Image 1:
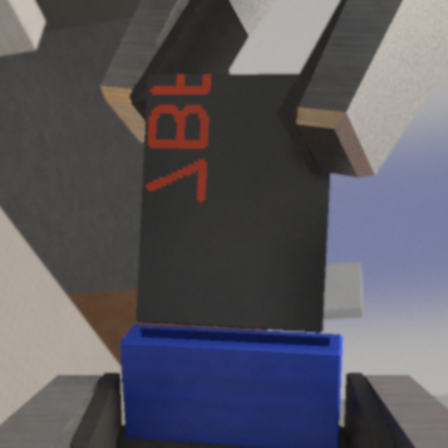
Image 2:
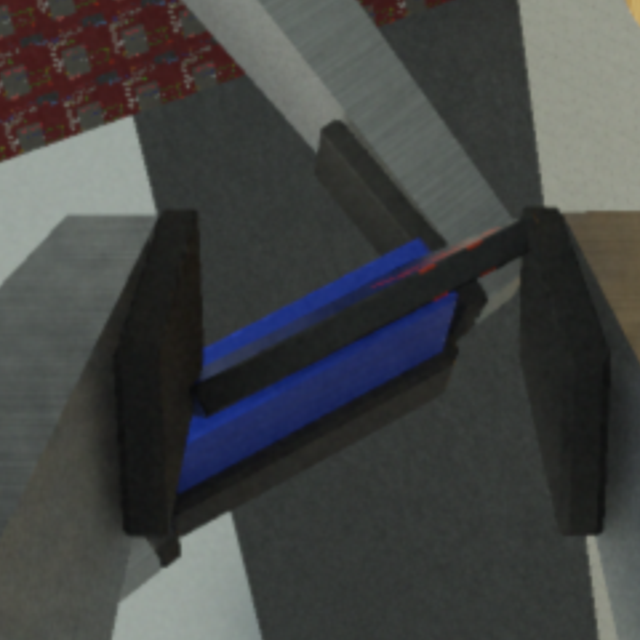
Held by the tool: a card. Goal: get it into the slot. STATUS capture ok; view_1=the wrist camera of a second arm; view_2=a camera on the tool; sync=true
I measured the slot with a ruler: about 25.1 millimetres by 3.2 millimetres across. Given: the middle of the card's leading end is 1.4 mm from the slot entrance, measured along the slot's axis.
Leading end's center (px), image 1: (228, 327)
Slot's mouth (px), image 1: (231, 337)
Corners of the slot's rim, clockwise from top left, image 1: (140, 327), (330, 337), (329, 346), (133, 336)
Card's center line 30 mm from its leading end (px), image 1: (239, 91)
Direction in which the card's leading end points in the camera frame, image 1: [-0.05, 1.00, 0.00]
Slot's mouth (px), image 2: (293, 342)
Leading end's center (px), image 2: (296, 333)
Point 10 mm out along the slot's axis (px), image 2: (294, 300)
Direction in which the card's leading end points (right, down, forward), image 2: [-0.17, 0.20, 0.97]
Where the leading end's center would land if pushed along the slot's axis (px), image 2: (296, 339)
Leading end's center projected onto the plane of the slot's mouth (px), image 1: (228, 337)
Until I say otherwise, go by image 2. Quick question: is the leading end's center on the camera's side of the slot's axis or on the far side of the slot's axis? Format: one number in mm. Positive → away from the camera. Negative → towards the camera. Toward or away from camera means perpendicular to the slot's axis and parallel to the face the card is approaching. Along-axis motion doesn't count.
+0.3
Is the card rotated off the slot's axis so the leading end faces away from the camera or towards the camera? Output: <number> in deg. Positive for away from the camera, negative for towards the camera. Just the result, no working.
+16
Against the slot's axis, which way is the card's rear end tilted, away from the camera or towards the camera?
Towards
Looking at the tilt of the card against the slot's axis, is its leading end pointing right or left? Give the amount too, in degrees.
Left, 9°
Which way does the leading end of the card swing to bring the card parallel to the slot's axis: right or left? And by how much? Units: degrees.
Right, 9°
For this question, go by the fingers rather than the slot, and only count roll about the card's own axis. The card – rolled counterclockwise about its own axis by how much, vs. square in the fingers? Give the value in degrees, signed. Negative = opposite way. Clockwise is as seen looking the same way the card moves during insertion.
+27
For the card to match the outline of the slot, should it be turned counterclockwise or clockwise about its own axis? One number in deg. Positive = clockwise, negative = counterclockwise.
-1
